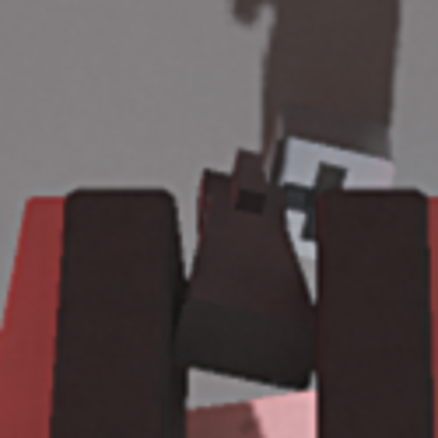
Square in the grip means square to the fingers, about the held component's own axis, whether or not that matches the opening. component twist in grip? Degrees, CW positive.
+14°

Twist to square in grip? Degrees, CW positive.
-14°

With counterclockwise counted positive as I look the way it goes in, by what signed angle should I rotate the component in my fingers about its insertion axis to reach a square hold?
14°

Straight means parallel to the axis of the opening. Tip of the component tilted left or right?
Left

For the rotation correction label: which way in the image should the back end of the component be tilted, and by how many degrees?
Left, 3°

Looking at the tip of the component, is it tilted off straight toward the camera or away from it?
Away

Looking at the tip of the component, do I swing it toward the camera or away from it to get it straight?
Toward

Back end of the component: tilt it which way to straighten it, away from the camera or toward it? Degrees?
Away from the camera, 4°

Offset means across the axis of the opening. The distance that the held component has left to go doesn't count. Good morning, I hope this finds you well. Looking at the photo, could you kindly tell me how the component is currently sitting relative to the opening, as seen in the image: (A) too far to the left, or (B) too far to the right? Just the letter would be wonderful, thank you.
A

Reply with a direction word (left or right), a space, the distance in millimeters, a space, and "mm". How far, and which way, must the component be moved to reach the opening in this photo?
right 6.2 mm

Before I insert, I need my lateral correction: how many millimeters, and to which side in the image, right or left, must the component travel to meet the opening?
6.2 mm, right

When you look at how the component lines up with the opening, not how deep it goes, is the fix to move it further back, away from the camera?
Yes

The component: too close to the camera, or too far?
Too close
